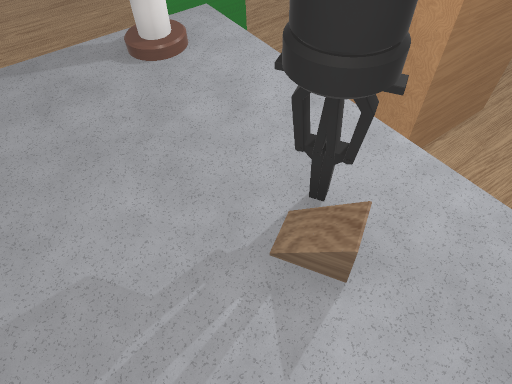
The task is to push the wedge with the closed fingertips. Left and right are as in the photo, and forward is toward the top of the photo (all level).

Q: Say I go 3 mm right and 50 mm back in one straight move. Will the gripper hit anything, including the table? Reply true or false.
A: true
